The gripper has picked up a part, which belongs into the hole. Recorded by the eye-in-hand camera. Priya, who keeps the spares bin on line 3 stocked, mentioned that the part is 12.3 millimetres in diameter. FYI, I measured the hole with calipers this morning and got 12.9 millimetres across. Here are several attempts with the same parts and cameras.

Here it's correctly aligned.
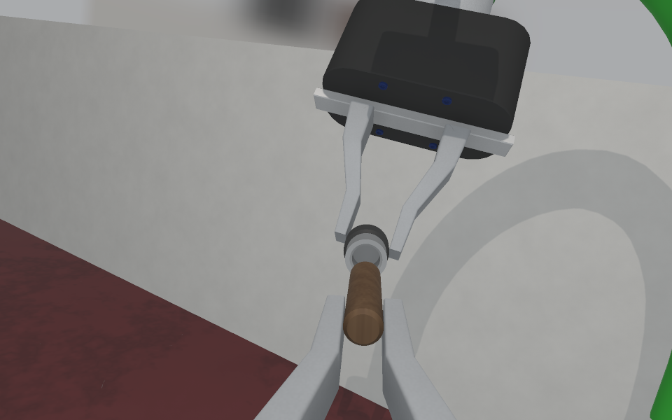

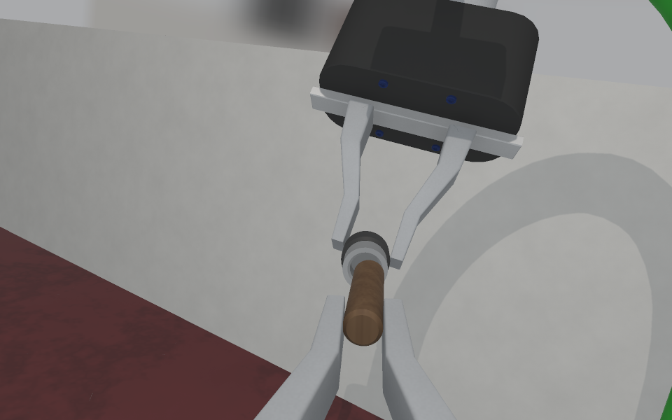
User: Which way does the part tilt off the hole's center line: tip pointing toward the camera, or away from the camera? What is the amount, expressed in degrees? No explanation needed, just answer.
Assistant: toward, 2 degrees
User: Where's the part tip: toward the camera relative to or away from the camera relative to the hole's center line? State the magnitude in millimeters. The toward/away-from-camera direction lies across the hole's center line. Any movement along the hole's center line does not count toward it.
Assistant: toward, 1 mm
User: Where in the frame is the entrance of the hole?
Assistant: (365, 269)
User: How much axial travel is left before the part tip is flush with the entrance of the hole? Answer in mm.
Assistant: 6 mm

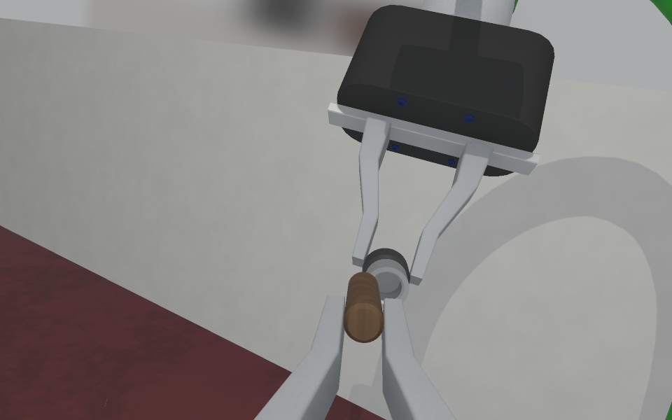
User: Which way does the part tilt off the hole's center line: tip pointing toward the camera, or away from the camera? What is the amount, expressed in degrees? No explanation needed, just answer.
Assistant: away, 8 degrees
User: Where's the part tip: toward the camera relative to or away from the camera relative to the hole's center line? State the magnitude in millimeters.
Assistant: toward, 5 mm
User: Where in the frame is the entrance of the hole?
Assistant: (386, 288)
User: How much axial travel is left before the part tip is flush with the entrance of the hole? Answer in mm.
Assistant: 9 mm

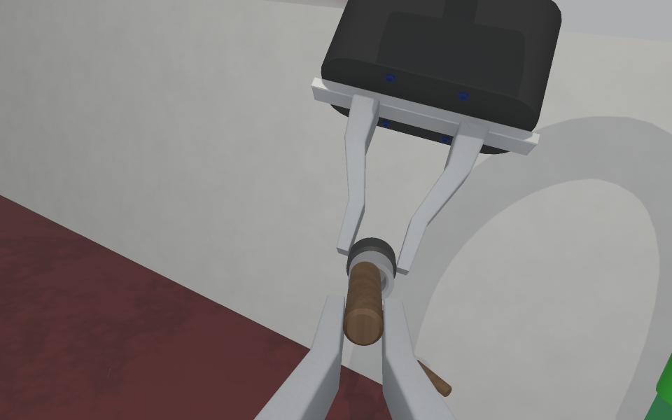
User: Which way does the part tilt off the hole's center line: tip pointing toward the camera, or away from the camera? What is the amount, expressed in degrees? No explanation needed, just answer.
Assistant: away, 6 degrees
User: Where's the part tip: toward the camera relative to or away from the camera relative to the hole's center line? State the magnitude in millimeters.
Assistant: toward, 4 mm
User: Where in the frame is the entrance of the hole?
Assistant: (370, 282)
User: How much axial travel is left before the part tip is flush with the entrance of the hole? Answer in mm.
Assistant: 1 mm
